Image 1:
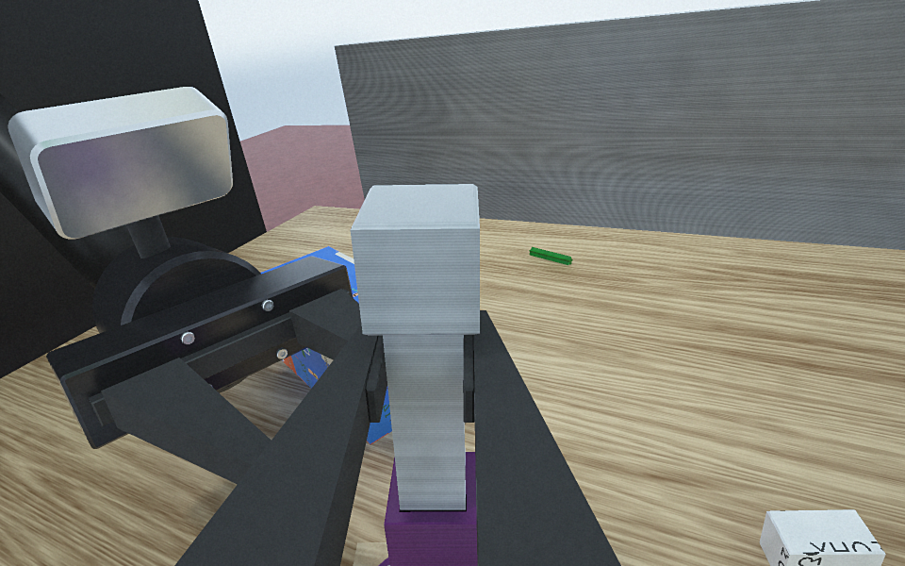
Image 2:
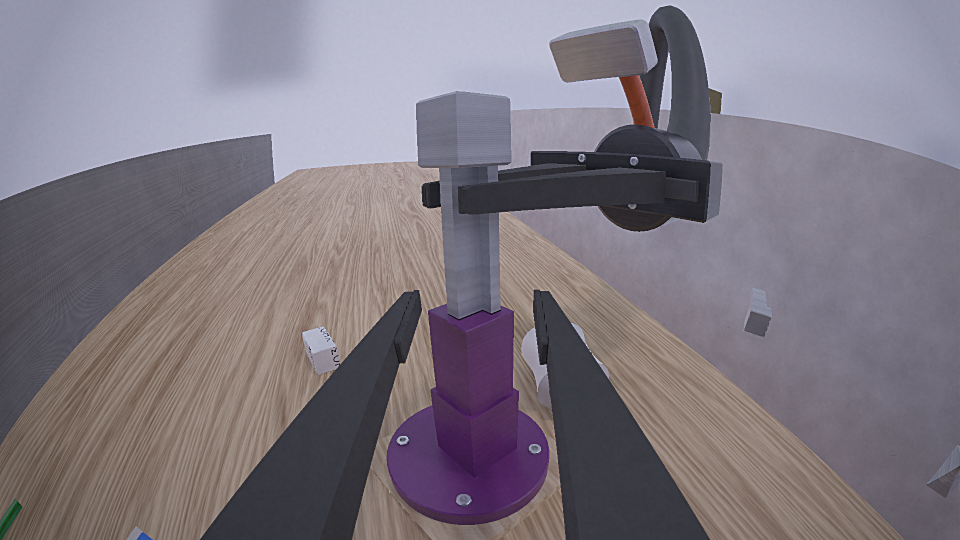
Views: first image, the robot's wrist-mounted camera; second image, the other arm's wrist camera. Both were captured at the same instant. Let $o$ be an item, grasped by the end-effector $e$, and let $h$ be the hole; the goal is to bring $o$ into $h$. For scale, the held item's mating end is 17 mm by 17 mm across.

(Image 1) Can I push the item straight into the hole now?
Yes. It's lined up and straight, so guide it straight in.
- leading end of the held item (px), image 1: (434, 483)
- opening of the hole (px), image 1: (434, 484)
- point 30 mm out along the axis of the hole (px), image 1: (427, 398)
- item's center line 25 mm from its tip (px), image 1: (430, 413)
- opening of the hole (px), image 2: (470, 310)
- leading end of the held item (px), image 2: (470, 309)
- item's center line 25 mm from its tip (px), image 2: (467, 248)
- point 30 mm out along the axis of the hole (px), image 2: (467, 237)
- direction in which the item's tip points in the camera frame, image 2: [0.02, 0.95, 0.33]
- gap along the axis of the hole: 0.4 mm
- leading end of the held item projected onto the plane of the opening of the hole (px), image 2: (470, 310)
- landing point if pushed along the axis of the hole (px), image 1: (434, 484)

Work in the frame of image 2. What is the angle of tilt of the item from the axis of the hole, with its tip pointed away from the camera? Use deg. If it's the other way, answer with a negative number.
-1.0
